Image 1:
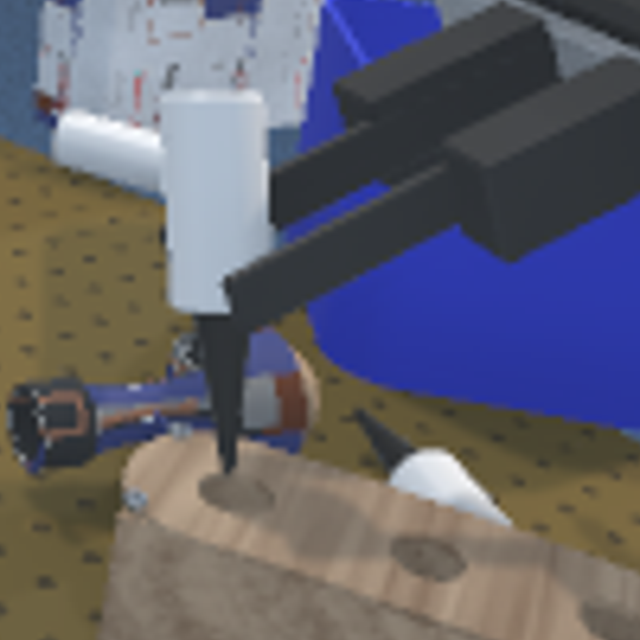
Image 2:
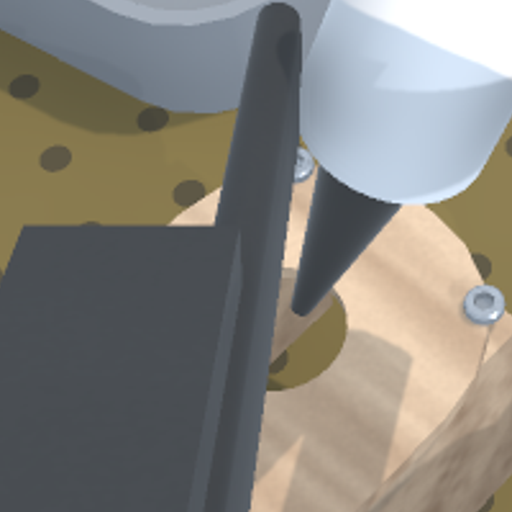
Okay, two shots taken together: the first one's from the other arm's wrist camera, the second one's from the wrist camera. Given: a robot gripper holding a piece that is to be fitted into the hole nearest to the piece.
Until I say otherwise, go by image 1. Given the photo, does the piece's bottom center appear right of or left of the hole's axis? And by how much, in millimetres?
2.3 mm left
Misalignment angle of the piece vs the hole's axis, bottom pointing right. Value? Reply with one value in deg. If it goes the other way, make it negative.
+13
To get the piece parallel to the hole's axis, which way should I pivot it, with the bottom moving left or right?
Left
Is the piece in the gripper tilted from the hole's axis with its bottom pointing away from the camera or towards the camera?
Towards
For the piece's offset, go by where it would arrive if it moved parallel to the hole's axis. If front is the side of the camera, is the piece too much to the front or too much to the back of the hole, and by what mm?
Too much to the back, 1.9 mm.
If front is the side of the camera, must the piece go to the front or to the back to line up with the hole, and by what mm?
To the front, 1.9 mm.
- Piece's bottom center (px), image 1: [228, 474]
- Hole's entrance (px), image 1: [237, 493]
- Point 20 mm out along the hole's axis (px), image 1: [256, 401]
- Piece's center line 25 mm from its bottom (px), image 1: [223, 342]
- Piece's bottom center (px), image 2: [301, 306]
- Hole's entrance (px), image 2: [276, 327]
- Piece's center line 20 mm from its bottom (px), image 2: [354, 196]
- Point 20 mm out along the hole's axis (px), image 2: [250, 218]
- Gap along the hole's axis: 2.5 mm
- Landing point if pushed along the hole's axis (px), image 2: [304, 319]
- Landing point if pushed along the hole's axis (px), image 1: [225, 485]
